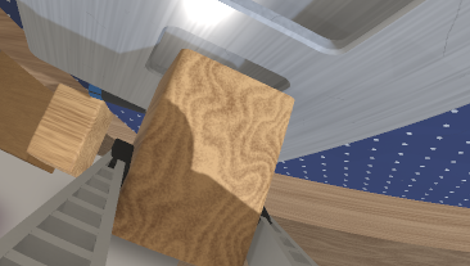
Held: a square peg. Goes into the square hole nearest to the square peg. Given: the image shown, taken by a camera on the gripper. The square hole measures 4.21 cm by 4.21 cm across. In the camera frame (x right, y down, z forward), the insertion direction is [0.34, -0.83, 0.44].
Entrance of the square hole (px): (211,75)
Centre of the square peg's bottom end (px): (221,91)
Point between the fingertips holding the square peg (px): (184,182)
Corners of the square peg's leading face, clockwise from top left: (183,46), (298,99), (248,124), (157,84)
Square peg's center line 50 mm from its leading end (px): (169,230)
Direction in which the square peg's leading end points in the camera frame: [0.34, -0.83, 0.44]
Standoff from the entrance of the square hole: 0.004 m
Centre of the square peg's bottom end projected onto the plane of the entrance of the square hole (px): (224,82)
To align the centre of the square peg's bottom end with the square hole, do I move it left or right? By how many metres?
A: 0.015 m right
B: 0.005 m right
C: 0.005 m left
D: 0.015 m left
C
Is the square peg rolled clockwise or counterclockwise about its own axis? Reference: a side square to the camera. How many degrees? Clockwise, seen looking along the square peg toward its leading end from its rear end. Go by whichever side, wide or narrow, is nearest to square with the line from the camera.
Clockwise, 13°
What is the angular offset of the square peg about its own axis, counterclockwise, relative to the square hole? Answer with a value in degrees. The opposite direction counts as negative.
0
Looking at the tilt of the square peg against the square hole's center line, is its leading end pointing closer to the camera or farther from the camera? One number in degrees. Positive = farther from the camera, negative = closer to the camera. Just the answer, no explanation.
0
